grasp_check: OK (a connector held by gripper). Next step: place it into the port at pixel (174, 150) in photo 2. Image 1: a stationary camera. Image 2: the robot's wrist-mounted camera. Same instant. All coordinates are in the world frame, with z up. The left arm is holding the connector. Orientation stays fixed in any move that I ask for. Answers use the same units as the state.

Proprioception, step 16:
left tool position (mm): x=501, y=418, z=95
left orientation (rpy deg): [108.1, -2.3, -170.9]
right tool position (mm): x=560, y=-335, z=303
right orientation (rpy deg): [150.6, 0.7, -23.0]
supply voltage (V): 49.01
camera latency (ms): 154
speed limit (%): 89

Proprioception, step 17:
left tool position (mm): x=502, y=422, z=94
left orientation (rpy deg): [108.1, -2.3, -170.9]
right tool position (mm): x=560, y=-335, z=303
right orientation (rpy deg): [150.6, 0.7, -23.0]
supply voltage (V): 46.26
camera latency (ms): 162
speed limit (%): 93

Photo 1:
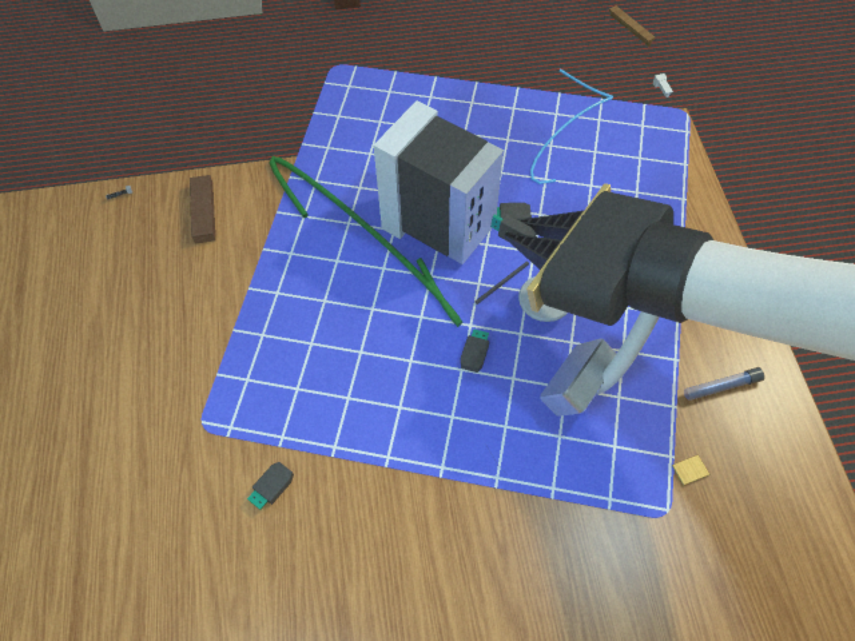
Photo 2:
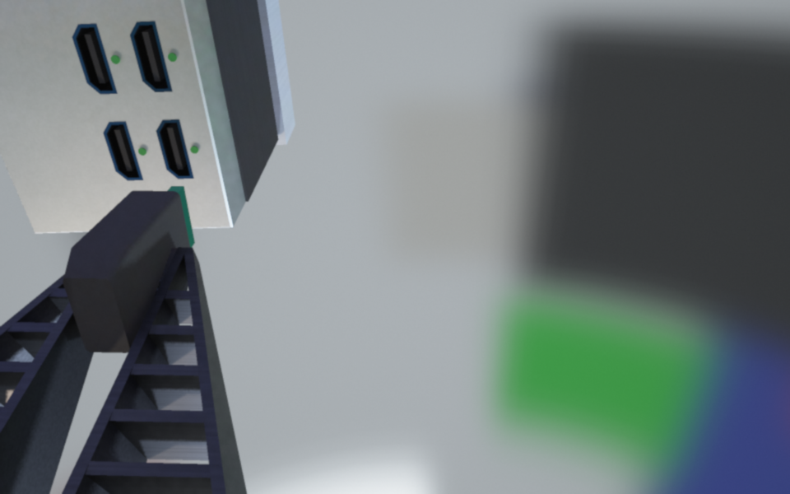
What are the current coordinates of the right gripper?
x=560, y=-335, z=303
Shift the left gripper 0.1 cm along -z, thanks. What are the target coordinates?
x=502, y=422, z=93
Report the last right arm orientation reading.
[150.6, 0.7, -23.0]
